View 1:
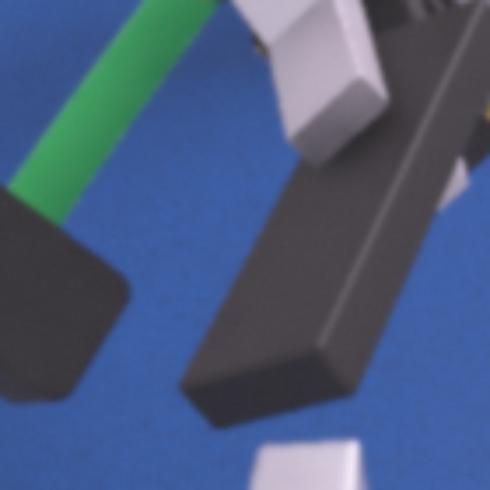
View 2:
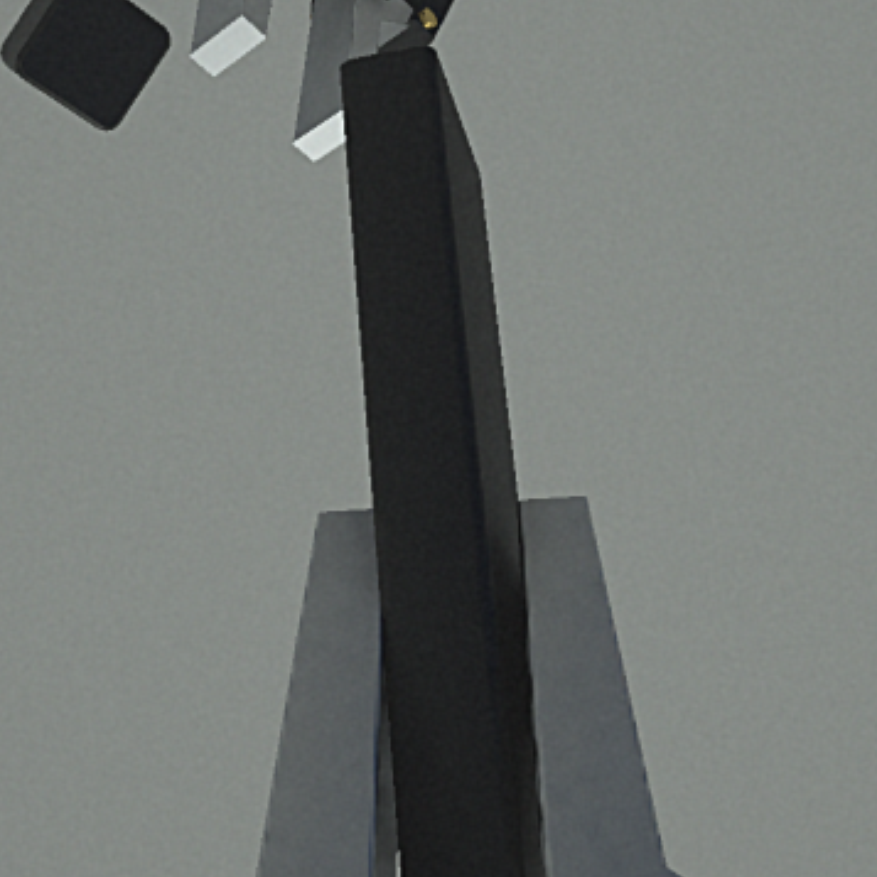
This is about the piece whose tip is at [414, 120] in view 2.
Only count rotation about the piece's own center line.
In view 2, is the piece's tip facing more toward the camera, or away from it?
away

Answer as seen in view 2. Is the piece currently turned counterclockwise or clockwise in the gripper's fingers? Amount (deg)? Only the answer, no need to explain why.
9° counterclockwise

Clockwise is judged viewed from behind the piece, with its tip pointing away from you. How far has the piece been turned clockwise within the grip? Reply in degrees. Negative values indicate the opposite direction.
-9
